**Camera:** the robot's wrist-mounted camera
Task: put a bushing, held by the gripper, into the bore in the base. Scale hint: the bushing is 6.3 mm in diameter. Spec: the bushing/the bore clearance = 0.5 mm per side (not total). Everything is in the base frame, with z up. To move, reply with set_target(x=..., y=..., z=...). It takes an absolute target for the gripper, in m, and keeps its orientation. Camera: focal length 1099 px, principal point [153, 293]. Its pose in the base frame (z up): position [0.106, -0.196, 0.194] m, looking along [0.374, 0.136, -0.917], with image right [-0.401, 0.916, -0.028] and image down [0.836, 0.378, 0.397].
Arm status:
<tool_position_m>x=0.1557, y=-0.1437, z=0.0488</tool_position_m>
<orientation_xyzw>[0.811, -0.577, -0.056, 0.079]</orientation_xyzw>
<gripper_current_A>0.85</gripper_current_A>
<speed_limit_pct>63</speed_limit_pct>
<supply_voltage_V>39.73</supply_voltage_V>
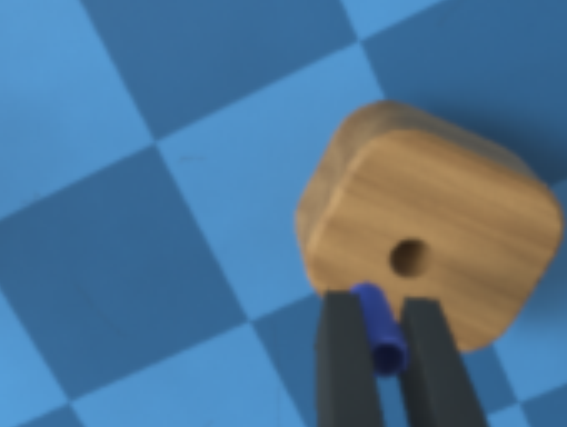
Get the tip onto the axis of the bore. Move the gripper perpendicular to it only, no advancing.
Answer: set_target(x=0.1518, y=-0.1340, z=0.0488)
